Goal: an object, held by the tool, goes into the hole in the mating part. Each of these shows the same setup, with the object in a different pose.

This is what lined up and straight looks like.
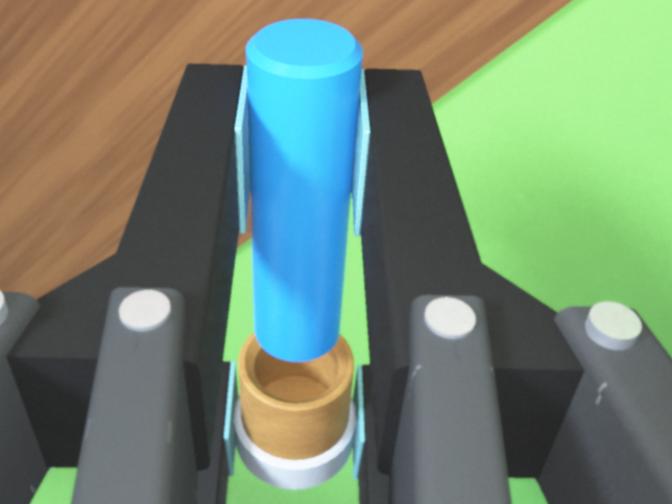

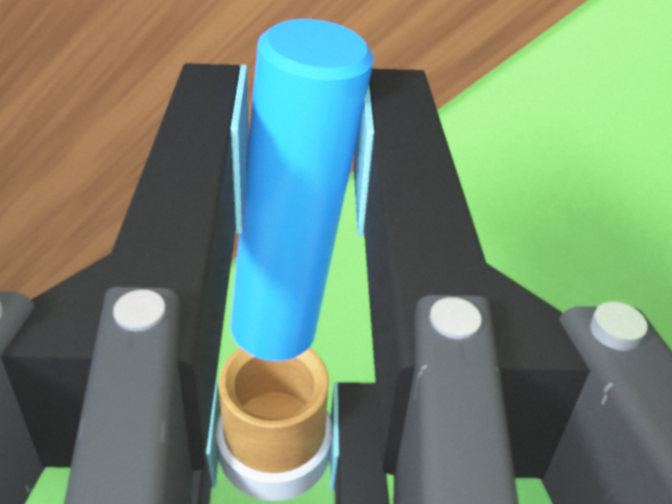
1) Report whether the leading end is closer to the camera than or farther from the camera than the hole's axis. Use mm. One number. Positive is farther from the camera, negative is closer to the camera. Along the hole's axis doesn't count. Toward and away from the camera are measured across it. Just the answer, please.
-2.7
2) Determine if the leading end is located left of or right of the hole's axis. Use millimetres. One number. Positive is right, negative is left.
-0.2
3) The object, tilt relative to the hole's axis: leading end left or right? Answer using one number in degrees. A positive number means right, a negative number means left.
-6
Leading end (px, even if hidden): (273, 330)
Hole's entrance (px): (274, 378)
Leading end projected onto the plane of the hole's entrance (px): (273, 389)
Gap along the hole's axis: 18.0 mm

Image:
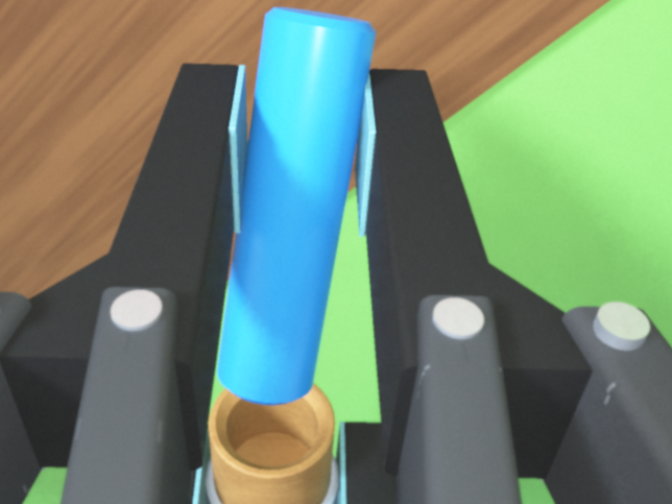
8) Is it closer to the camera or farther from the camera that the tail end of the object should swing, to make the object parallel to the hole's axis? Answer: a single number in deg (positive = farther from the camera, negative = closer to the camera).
-20
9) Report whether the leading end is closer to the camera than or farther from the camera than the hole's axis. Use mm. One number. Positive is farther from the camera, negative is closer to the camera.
-1.8
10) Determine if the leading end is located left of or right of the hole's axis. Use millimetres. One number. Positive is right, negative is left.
-1.2
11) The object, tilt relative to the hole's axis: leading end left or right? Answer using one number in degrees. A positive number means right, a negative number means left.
-8
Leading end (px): (264, 381)
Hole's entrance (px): (272, 419)
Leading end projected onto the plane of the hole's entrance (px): (265, 428)
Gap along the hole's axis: 12.9 mm

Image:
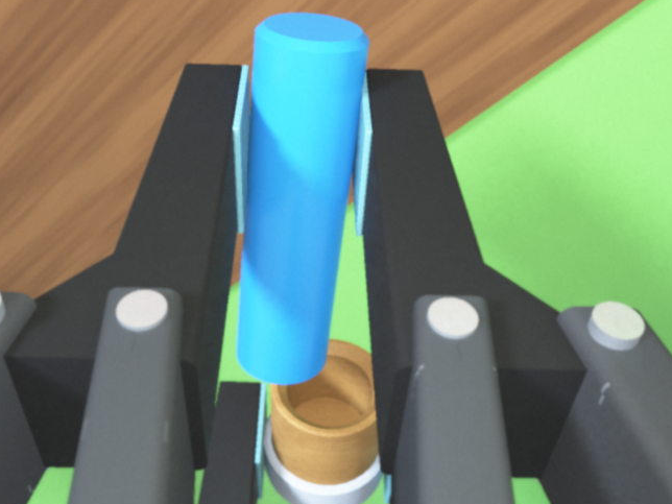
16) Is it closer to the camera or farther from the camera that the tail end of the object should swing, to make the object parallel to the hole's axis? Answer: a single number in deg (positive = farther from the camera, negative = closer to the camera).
-10
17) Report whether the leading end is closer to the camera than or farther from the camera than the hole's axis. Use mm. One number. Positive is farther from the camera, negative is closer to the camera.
-3.2
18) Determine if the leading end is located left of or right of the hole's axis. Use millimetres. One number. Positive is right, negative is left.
-9.1
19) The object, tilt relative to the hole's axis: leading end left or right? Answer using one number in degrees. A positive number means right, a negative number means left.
-3
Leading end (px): (281, 357)
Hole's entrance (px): (329, 383)
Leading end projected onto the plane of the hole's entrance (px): (281, 395)
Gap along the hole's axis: 11.1 mm

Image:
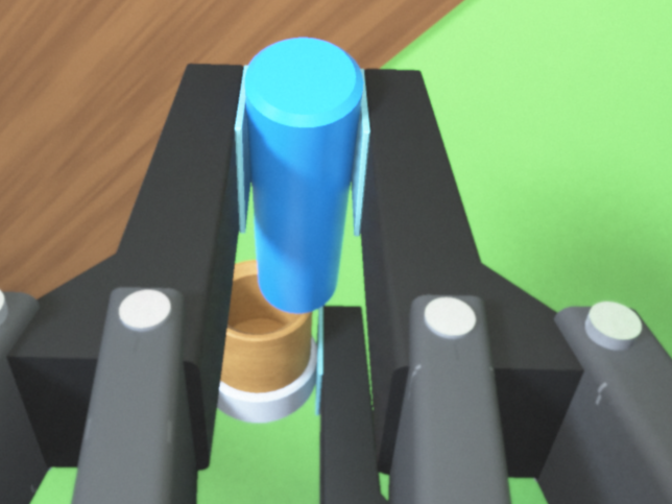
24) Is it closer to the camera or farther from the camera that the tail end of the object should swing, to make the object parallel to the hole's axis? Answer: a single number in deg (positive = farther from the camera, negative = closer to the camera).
18
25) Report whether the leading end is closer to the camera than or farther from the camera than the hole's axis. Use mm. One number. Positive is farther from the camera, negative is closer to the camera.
0.3
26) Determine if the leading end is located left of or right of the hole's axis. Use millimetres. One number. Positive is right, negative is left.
8.0
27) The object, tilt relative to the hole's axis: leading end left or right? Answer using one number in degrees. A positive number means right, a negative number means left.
1
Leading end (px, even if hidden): (298, 279)
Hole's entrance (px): (258, 296)
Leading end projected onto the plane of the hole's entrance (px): (297, 295)
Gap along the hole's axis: 4.7 mm
